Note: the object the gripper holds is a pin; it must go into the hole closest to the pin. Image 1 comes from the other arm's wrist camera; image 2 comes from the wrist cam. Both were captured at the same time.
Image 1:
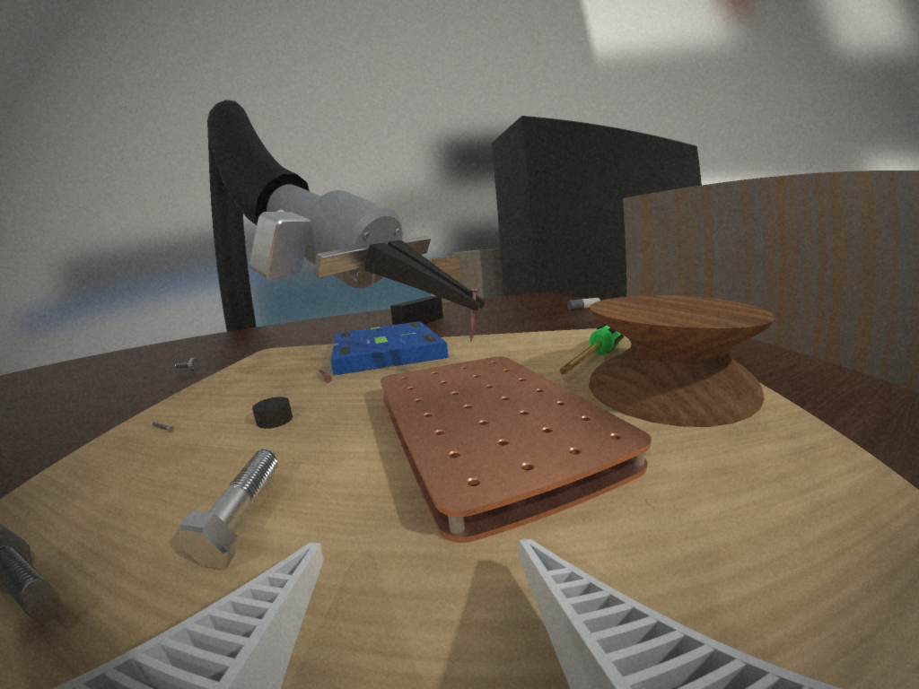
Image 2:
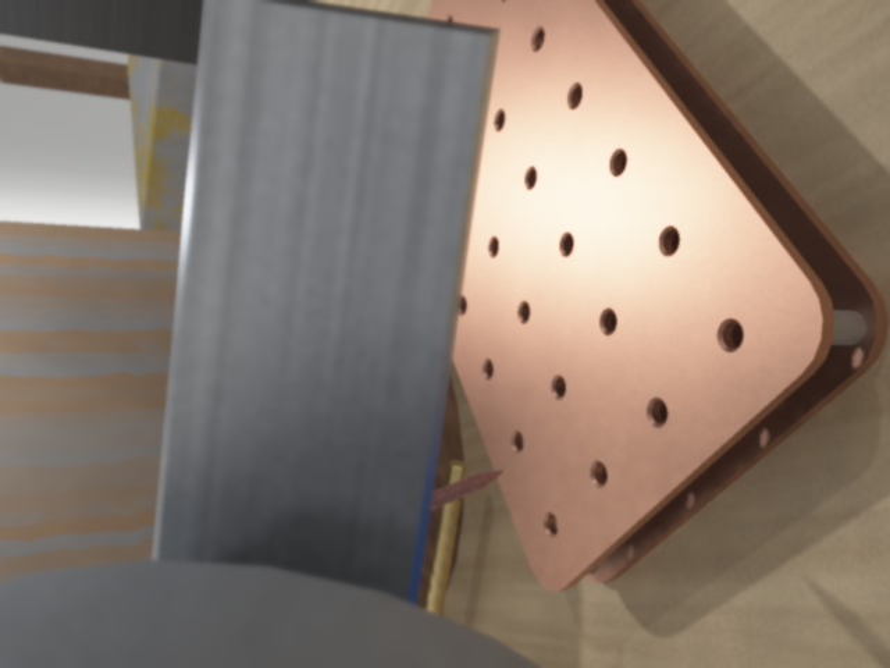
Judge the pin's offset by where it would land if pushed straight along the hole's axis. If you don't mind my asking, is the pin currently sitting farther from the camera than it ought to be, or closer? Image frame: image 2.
farther
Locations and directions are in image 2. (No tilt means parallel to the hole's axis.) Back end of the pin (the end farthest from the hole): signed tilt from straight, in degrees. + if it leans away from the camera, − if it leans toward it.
6°
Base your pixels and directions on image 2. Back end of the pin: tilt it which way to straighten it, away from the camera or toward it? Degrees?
Toward the camera, 6°
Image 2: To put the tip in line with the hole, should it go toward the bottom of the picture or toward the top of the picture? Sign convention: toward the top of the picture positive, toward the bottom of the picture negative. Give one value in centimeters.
-0.23
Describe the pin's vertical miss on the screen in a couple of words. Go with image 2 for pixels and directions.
Too far up
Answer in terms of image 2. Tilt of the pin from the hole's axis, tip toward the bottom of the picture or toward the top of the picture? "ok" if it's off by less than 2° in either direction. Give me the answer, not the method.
up
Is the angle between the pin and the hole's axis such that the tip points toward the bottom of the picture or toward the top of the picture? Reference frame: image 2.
up
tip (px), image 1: [471, 341]
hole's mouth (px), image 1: [465, 367]
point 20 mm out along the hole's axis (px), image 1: [462, 338]
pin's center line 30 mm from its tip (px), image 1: [474, 295]
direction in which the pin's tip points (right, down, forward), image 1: [-0.07, 1.00, -0.01]
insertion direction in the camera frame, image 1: [0.08, 0.97, 0.24]
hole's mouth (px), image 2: [598, 474]
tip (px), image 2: [502, 471]
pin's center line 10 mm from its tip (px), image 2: [455, 491]
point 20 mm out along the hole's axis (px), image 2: [508, 483]
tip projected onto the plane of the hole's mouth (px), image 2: [579, 464]
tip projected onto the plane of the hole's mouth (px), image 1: [472, 368]
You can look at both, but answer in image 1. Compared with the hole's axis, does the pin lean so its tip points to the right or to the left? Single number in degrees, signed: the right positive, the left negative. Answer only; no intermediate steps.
-8
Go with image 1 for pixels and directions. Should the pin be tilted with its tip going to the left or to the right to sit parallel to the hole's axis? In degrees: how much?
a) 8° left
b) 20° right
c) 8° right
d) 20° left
c
